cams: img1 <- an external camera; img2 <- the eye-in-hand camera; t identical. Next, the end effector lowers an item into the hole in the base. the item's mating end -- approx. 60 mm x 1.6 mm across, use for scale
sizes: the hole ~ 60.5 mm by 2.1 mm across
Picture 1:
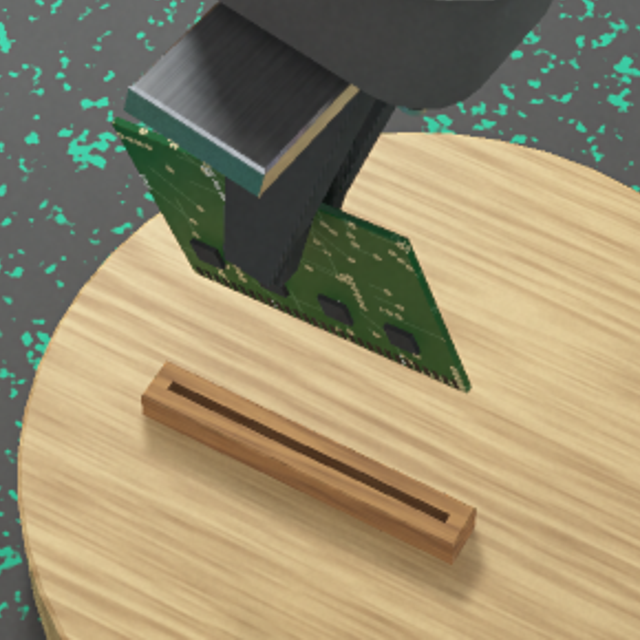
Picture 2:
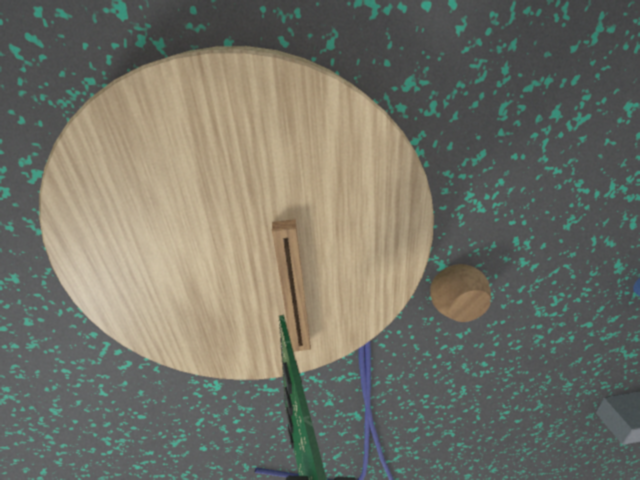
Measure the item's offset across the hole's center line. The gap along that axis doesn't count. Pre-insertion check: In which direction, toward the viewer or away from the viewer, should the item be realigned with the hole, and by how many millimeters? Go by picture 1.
Toward the viewer, 3 mm

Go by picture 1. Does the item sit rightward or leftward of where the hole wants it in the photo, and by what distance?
Rightward, 5 mm

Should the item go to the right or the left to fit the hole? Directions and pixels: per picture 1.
It should go to the left.

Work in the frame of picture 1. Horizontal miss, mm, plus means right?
5 mm

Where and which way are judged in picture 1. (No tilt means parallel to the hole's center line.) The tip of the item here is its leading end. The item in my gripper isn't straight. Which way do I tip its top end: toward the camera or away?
Away from the camera.

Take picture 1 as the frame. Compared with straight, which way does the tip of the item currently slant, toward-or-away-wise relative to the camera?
Away from the camera

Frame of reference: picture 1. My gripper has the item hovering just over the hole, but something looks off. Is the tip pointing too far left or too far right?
Too far right.

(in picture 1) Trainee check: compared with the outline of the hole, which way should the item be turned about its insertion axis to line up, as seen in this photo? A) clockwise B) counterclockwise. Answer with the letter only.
B

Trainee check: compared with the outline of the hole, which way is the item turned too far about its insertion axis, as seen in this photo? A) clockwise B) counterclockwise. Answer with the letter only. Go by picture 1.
A
